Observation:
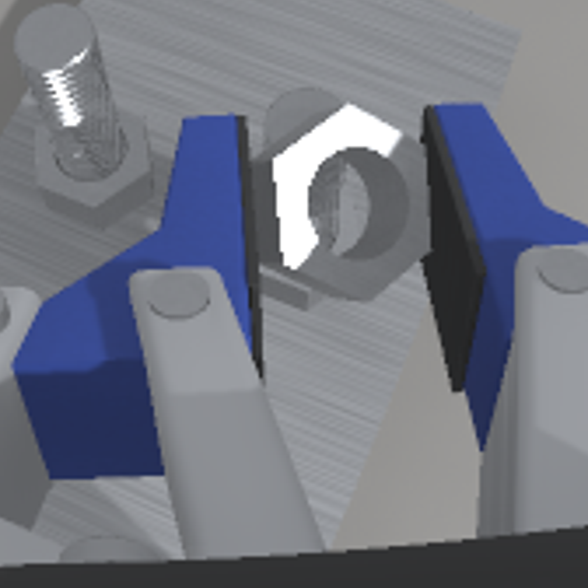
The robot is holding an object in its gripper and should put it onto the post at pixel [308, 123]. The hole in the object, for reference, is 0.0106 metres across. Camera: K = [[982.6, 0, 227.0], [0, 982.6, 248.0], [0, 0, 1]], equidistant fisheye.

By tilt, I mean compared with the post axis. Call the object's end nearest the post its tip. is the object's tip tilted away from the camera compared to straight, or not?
yes
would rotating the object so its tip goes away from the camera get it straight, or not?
no
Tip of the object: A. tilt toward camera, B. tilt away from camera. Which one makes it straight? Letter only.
A
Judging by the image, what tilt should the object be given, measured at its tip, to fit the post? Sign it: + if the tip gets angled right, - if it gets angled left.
23°
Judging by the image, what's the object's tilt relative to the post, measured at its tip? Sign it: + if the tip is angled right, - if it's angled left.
-23°
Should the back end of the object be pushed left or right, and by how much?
Left, 23°
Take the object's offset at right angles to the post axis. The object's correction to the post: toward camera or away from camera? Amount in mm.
Away from camera, 12 mm.
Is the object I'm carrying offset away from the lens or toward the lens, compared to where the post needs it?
It's offset toward the lens.
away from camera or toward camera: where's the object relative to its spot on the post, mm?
toward camera, 12 mm
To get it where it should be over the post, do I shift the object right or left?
left
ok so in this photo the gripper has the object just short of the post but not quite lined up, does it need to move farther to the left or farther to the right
farther to the left
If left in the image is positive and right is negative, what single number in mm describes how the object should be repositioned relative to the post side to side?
+2 mm
